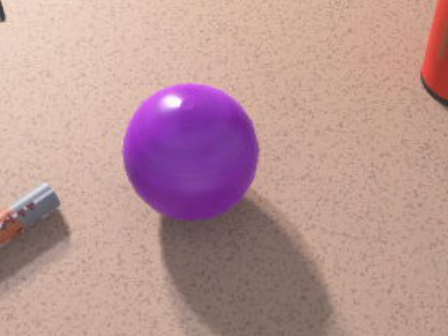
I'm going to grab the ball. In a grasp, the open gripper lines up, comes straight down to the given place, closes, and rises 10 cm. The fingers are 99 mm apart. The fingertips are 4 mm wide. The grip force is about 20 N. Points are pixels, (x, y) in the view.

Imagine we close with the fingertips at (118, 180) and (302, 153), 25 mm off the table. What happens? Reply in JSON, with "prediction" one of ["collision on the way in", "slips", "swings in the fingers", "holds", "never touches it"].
{"prediction": "holds"}
